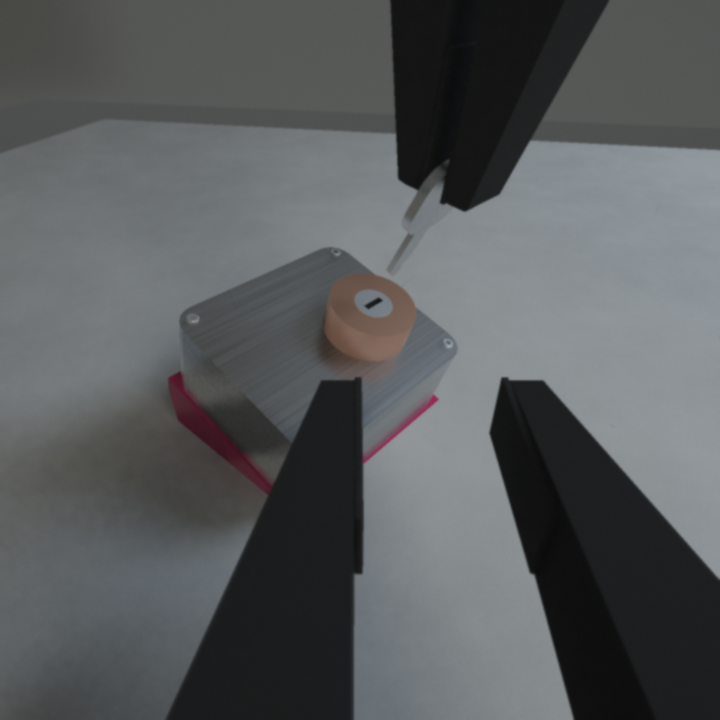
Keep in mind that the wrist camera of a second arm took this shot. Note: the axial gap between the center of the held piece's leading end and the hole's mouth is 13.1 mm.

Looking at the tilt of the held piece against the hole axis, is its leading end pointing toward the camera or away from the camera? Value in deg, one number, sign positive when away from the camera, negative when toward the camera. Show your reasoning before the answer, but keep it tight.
If it were straight, the held piece would be seen about 53° from end-on
It's seen about 49° from end-on
Its tail end leans 53 - 49 = 4° toward the camera, so its leading end points away from the camera
So: 4

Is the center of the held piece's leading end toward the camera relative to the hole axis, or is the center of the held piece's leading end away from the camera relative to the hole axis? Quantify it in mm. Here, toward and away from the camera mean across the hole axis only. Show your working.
Leading end at (391, 273), hole at (373, 303)
Gap along the axis ≈ 13.1 mm
Pushed straight in, it lands at (381, 301)
Its miss has a component of 3.9 px away from the camera
Scale that way ≈ 1.86 px/mm
Offset = 3.9 / 1.86 = 2.1 mm
So: Away, 2.1 mm

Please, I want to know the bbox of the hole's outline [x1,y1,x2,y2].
[363, 297, 383, 309]

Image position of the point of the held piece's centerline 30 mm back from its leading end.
(434, 206)

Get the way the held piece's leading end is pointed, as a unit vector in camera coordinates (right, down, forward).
[-0.35, 0.51, 0.78]

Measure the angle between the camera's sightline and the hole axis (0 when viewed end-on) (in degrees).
49 degrees

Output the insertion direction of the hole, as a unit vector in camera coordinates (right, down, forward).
[-0.23, 0.63, 0.74]

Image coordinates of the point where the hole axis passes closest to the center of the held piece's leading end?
(383, 274)
